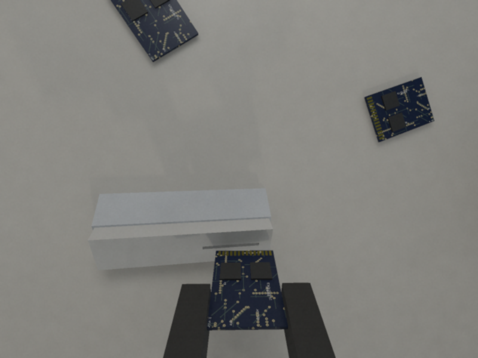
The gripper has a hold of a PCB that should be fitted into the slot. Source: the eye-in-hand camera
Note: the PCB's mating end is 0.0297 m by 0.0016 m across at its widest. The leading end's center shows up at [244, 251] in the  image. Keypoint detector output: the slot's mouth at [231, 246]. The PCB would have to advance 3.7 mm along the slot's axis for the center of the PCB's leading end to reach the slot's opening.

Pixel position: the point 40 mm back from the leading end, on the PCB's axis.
[247, 323]
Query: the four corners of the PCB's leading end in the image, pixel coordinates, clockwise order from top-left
[215, 250], [272, 249], [272, 252], [216, 252]
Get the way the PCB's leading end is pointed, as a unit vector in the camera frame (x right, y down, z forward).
[-0.01, -0.40, 0.92]
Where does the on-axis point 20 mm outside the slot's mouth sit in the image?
[236, 278]
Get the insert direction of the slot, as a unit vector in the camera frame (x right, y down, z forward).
[-0.15, -0.50, 0.85]
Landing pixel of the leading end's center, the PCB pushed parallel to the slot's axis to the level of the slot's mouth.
[243, 246]
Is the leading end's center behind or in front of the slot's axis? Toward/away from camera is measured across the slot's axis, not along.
Behind
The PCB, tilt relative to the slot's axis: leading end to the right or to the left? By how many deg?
Right, 7 degrees
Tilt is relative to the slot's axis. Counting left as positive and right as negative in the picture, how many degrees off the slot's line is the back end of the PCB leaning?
7°
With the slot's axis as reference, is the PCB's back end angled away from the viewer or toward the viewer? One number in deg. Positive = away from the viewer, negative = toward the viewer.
-8
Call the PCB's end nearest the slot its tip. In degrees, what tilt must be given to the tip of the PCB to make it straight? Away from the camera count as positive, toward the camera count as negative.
-8°
